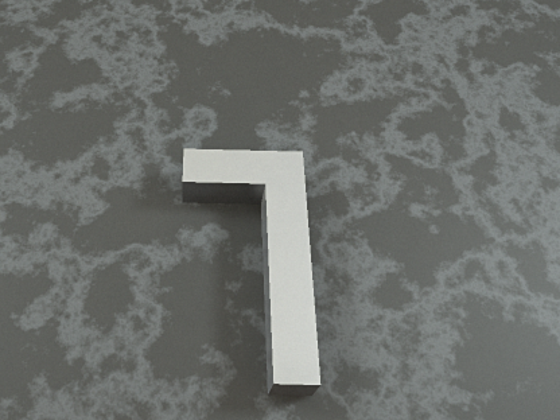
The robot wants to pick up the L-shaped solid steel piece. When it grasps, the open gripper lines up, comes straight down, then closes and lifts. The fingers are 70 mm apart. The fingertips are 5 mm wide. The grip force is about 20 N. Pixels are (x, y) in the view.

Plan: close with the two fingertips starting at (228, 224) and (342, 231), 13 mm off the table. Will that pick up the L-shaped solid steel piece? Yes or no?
Yes
